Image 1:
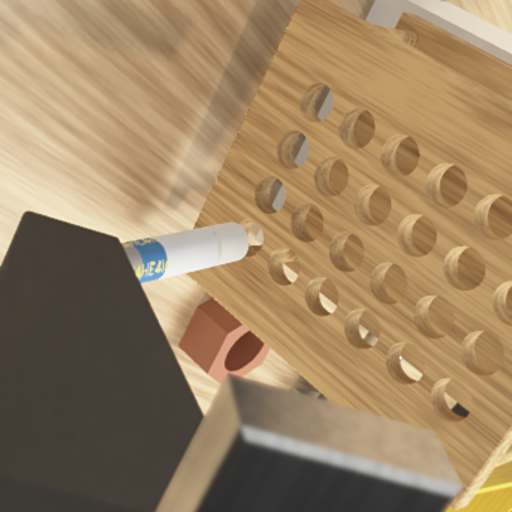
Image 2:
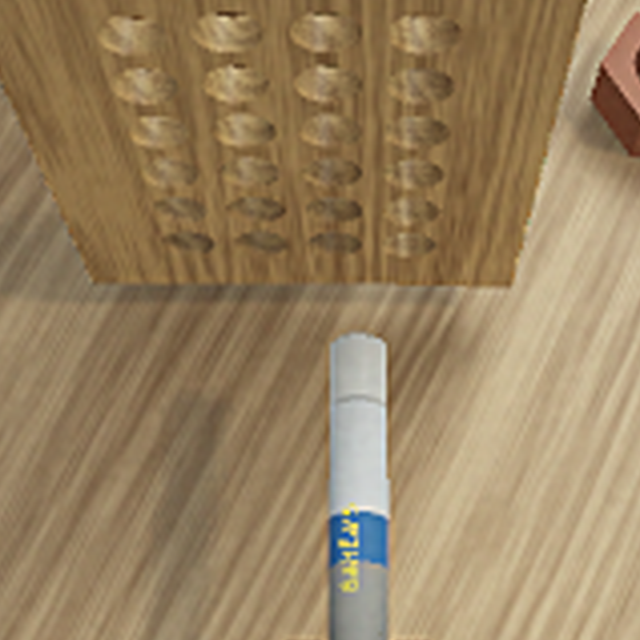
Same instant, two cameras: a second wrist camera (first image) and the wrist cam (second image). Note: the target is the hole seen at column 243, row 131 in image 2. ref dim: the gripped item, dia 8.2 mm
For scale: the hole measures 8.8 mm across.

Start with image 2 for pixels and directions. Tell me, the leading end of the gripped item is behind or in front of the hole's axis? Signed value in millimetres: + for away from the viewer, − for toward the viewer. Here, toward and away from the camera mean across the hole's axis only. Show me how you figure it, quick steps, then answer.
Image 2: leading end at (358, 342), hole at (243, 131)
Image 1: leading end at (234, 241), hole at (416, 235)
Let g be the gap along the axis, d the offset away from image 2's camera, and s the offset to the right in image 2
s ≈ 17.4 mm
In image 2 it looks 30.2 mm out along the axis: 0.86 g + 0.52 d - 0.03 s = 30.2
In image 1 it looks -1.3 mm across the axis (down is positive): -0.64 d + 0.77 s = -1.3
Solving: g = 21.8 mm, d = 23.0 mm
So: 23.0
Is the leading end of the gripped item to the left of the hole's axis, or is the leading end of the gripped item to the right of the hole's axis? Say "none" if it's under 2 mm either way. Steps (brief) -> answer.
Leading end at (358, 342), hole at (243, 131)
Gap along the axis ≈ 21.9 mm
Pushed straight in, it lands at (361, 211)
Its miss has a component of 120.6 px to the right
Scale that way ≈ 6.92 px/mm
Offset = 120.6 / 6.92 = 17.4 mm
So: right
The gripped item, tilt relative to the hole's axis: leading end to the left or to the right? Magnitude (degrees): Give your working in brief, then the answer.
Leading end at (358, 342)
30 mm back along its center line: (358, 531)
If it were straight, that would be at (353, 538)
The difference has a component of 3.0 px to the right
At about 7.12 px/mm, that's 3.0 / 7.12 = 0.4 mm
Its rear end leans asin(0.4 / 30) = 1° that way, so its leading end points to the left
So: 1 degree left
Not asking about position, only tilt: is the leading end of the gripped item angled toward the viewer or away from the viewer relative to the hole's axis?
away
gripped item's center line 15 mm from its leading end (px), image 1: (192, 250)
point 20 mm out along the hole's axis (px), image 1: (361, 239)
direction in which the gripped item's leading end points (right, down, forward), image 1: [0.69, -0.13, 0.71]
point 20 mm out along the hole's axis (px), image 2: (235, 259)
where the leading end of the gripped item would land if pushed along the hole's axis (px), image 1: (297, 237)
